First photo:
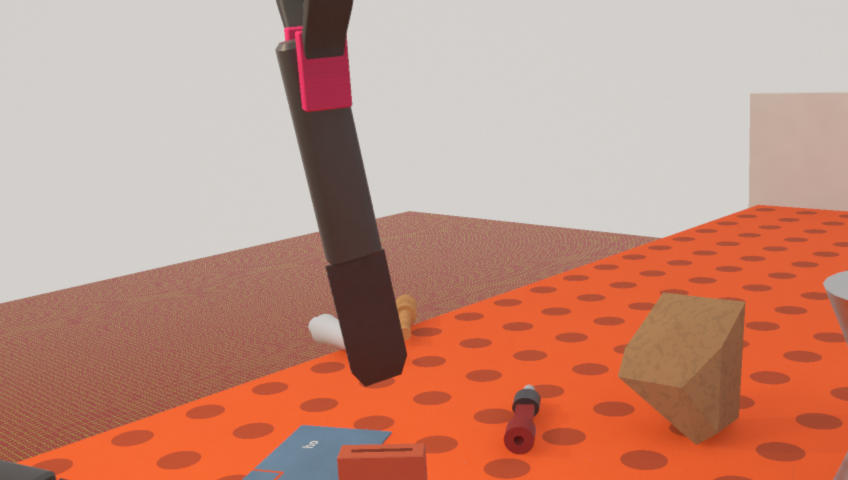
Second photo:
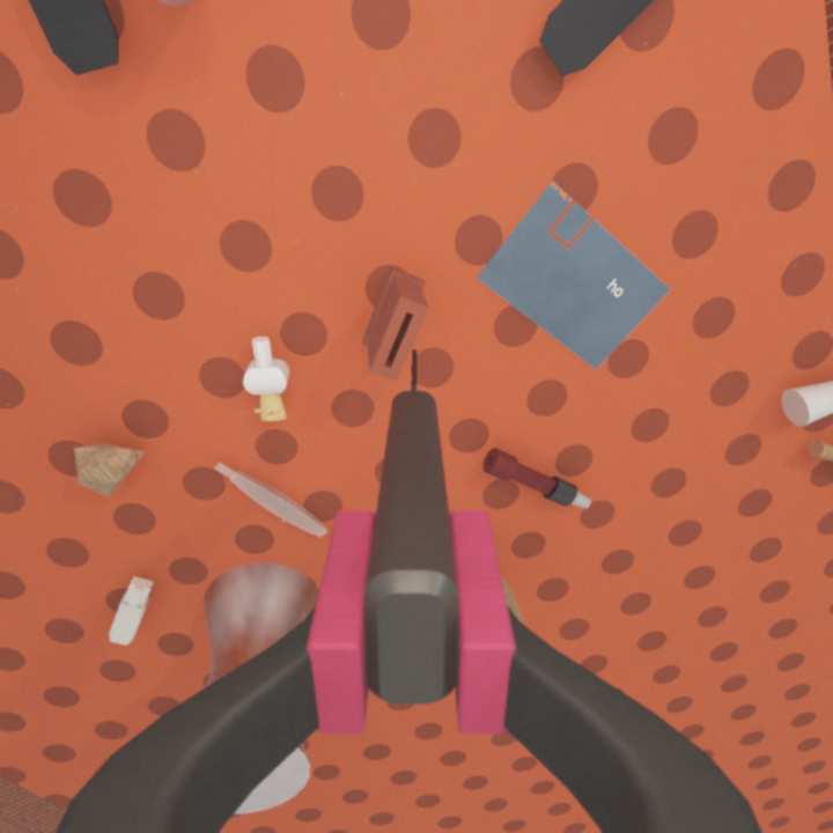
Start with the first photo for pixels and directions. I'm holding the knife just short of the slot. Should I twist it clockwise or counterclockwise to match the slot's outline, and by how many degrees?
Clockwise, 23 degrees.
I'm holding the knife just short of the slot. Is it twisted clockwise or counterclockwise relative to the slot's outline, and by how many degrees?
Counterclockwise, 23 degrees.
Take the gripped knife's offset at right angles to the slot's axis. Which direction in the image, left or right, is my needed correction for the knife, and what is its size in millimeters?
Left, 2.6 mm
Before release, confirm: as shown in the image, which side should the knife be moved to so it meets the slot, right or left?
Left
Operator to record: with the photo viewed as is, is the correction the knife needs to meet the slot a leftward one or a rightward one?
Leftward
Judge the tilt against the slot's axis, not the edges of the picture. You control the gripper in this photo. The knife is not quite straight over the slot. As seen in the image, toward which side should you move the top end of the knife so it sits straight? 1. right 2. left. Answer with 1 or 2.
1
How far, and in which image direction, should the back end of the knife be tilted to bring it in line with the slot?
8° to the right
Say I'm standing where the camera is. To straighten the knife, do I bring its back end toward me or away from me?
Away
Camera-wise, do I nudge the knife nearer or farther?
nearer
